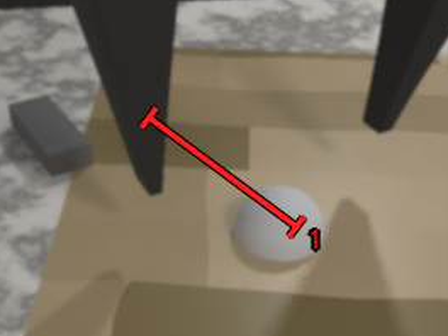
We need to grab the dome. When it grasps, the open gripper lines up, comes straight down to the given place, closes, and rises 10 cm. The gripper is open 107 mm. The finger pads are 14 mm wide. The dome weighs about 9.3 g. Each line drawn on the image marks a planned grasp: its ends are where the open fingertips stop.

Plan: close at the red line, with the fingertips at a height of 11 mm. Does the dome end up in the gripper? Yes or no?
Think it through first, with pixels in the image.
Open fingertips: (149, 117) and (296, 226)
Way in: a finger hits the dome at (301, 219).
Answer: No
